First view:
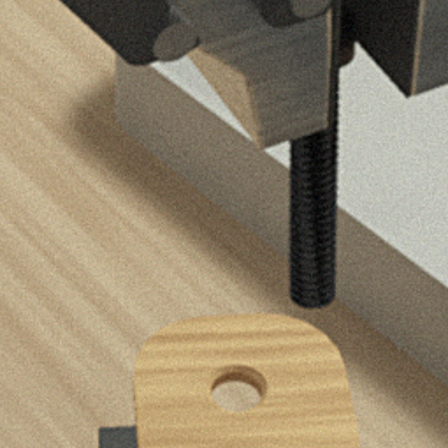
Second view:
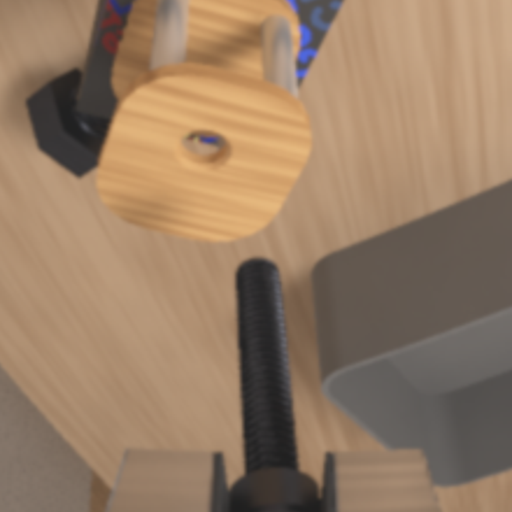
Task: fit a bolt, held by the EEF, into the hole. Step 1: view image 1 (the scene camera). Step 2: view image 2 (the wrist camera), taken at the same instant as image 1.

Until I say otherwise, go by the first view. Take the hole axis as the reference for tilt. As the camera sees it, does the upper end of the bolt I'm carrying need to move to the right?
Yes
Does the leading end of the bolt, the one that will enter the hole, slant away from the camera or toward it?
toward
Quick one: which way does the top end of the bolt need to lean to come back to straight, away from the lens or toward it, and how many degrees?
Toward the lens, 9°
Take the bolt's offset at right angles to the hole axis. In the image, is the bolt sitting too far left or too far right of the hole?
Right
